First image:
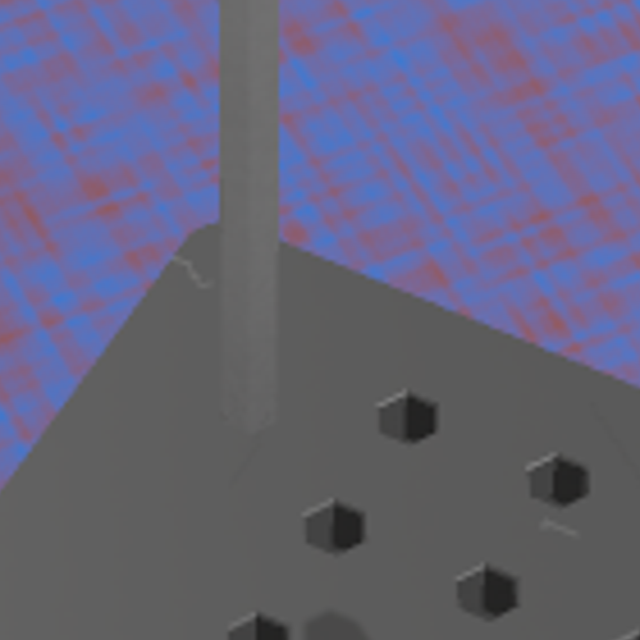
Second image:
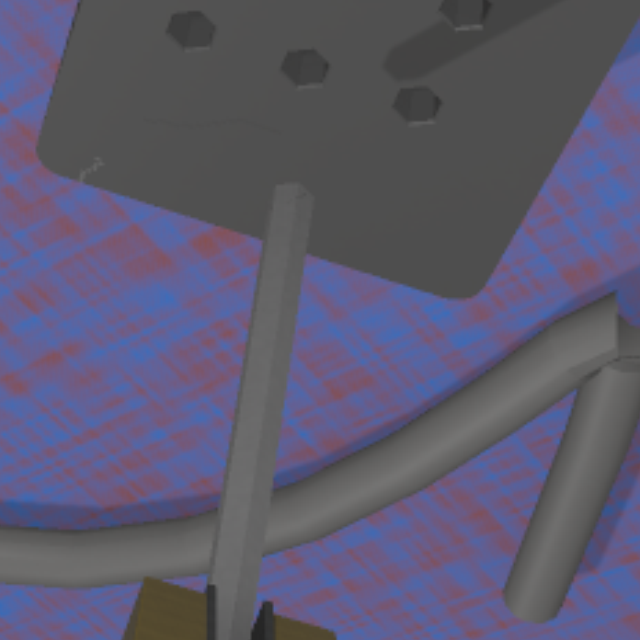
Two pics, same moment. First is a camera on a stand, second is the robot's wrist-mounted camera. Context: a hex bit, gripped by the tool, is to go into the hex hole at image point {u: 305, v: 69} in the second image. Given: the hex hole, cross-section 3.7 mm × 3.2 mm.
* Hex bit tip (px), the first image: [249, 412]
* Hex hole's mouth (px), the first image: [334, 527]
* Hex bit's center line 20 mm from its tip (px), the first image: [248, 166]
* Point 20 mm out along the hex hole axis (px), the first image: [341, 296]
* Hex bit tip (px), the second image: [292, 197]
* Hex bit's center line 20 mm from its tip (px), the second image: [262, 389]
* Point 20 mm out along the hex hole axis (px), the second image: [277, 245]
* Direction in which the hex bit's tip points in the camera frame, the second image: [0.12, -0.73, 0.67]
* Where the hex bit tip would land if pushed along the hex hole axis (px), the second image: [304, 120]
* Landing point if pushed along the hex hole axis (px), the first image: [249, 514]
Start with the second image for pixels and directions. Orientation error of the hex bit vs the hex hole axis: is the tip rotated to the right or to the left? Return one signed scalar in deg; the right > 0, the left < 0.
-0.1
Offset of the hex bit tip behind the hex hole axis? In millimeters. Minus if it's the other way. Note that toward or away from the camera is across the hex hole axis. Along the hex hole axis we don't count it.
4.9
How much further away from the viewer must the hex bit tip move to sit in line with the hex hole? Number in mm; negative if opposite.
-4.9
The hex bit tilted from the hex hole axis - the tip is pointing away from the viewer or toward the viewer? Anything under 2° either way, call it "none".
none
